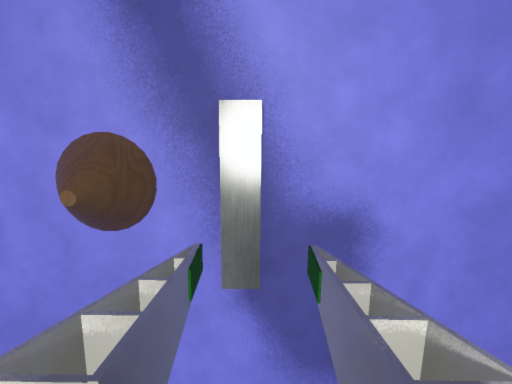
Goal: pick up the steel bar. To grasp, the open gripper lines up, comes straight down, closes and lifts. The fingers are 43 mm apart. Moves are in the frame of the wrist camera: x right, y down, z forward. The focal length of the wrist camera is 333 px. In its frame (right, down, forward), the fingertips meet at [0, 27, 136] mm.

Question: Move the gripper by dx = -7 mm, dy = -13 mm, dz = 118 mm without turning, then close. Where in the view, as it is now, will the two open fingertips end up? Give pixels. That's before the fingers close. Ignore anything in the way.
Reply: [218, 210] and [274, 211]

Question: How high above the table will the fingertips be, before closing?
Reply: 16 mm

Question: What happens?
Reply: The fingers miss it, and close on air.
